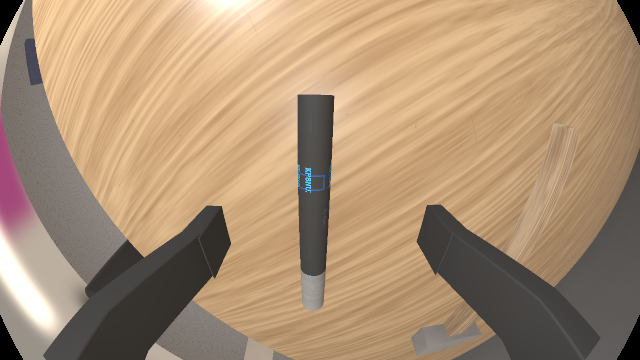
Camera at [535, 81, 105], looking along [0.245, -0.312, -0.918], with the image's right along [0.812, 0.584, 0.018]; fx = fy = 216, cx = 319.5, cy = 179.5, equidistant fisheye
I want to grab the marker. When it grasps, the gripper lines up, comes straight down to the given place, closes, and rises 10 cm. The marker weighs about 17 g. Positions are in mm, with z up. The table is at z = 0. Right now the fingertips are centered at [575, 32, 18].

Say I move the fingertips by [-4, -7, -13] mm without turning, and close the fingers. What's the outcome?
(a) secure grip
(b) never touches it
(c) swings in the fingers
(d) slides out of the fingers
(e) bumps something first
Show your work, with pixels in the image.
Open fingertips: [223, 217] and [399, 217]
Their height above the table: 5 mm
Way in: clear.
The fingers overlap it by 11 mm from their tips.
Width at the pads: 15 mm
Once gripped, the pads press on it head-on.
Weight: about 17 g
Center of mass: [313, 229], 5 mm horizontally from the middle of where it's gripped
The pads can hold that.
Answer: a
